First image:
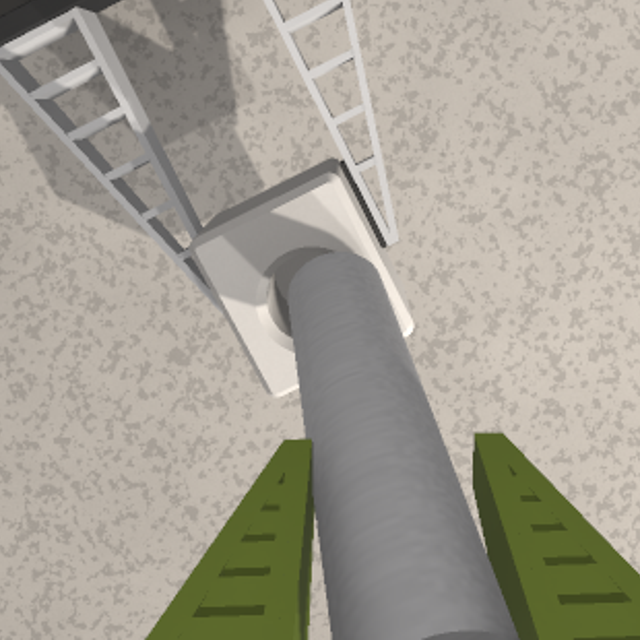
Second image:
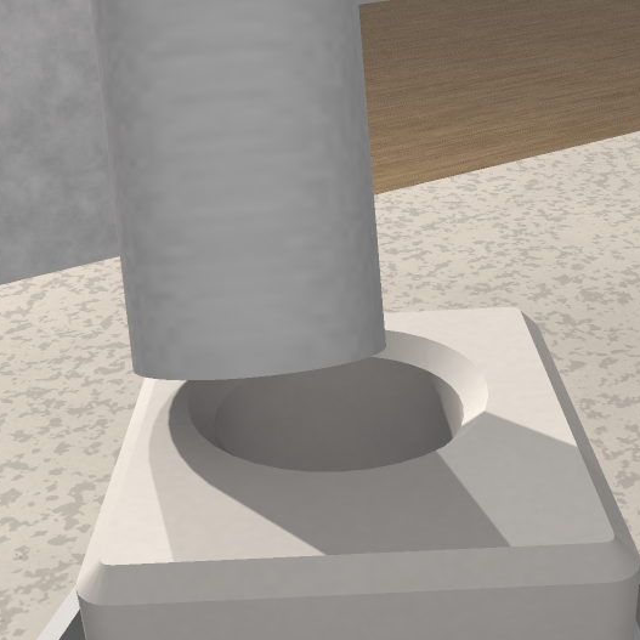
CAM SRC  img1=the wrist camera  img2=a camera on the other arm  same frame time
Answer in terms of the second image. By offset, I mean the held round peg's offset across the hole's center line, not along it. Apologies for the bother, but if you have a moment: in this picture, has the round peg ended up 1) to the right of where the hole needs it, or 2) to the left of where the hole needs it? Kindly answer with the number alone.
2
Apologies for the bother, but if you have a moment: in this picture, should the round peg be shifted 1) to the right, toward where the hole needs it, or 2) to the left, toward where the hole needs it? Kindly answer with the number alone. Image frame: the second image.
1
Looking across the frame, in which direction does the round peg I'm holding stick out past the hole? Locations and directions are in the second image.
To the left.
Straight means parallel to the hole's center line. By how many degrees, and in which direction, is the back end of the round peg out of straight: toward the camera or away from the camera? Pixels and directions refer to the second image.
18°, away from the camera
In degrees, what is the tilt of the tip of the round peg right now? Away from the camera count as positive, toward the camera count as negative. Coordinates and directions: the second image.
-18°
